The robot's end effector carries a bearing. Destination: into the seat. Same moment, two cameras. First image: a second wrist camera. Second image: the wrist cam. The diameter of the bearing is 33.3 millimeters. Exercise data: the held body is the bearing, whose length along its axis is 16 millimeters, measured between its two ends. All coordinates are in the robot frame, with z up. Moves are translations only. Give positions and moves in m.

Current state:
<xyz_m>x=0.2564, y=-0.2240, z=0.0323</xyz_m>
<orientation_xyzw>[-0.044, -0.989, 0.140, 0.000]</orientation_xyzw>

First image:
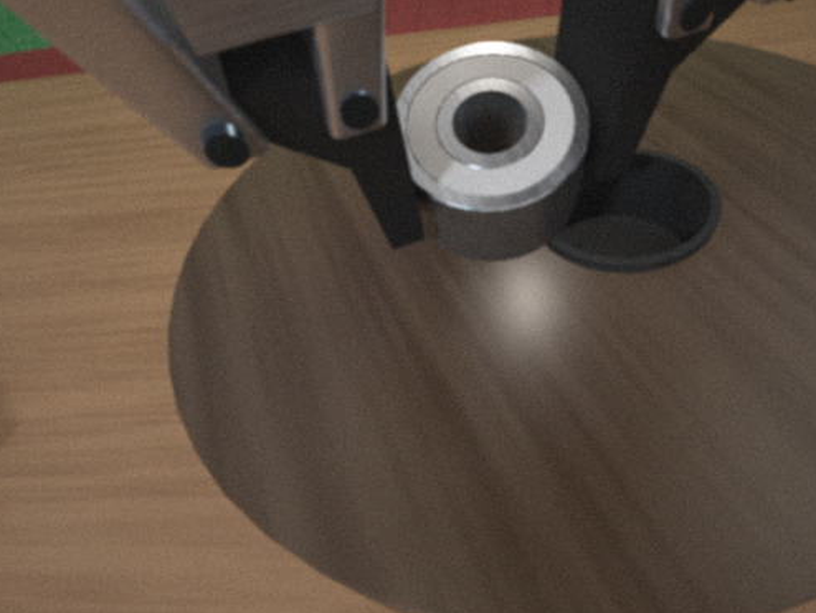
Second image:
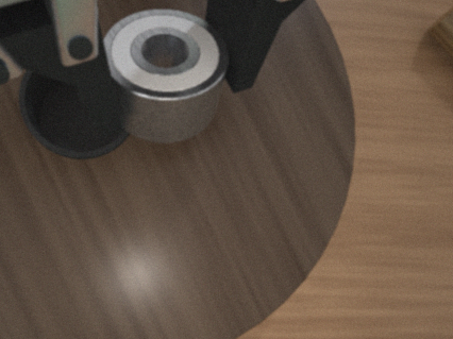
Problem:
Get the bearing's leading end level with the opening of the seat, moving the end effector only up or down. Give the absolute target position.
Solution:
x=0.2564, y=-0.2240, z=0.0266
